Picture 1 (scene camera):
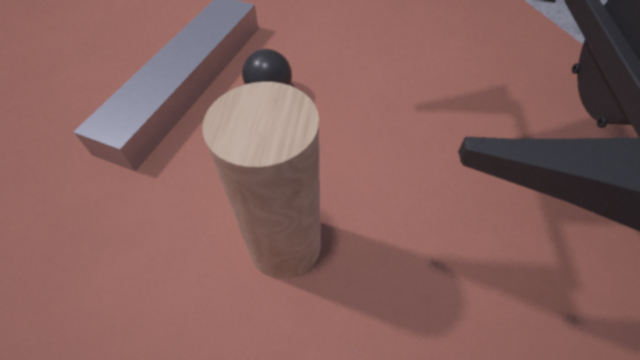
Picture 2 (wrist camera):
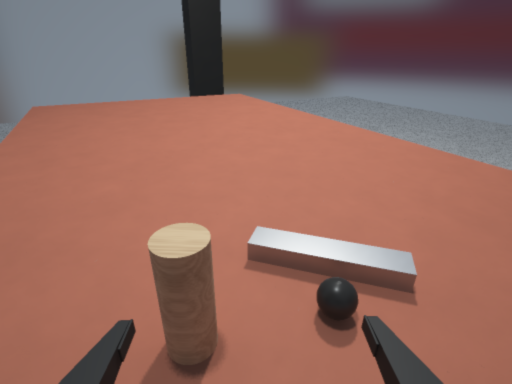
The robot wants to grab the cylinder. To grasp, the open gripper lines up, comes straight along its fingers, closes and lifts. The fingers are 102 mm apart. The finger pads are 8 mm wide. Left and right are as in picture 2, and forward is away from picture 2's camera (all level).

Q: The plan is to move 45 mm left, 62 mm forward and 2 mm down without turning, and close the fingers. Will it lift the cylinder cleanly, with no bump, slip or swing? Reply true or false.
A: true

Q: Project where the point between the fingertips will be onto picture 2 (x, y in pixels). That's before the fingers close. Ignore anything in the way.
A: [180, 243]

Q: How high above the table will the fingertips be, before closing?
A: 95 mm
